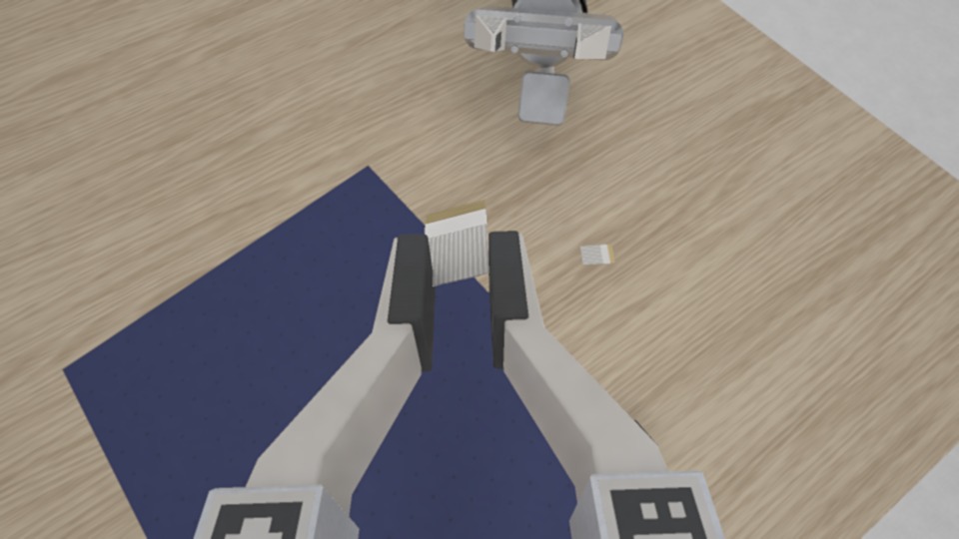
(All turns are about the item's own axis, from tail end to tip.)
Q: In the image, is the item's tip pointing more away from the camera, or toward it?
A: away
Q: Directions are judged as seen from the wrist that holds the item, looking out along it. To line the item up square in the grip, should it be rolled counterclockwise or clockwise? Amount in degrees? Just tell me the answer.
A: 16° clockwise
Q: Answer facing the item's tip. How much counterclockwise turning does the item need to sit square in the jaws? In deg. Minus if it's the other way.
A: 16
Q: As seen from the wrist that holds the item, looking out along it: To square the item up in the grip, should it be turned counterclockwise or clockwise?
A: clockwise
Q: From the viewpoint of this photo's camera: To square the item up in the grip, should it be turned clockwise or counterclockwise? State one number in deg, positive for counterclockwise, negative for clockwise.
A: -16
